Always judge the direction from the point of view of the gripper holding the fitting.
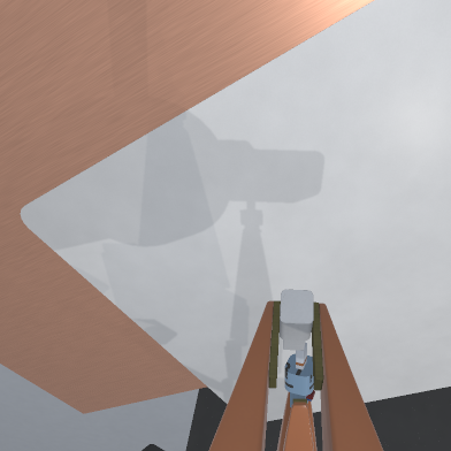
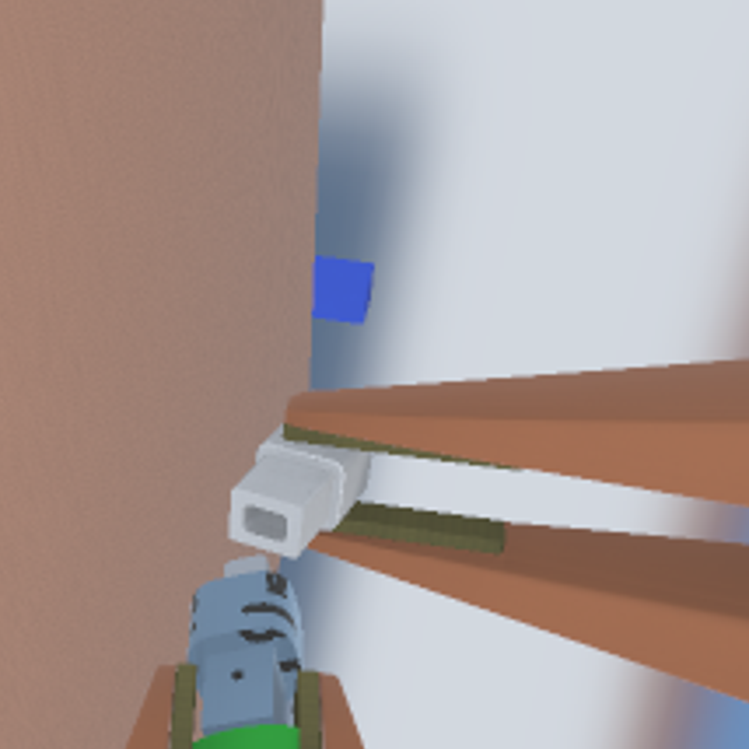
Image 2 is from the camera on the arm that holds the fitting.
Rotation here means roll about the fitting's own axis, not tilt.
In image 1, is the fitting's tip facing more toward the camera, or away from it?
Toward
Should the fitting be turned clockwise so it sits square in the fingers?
Yes
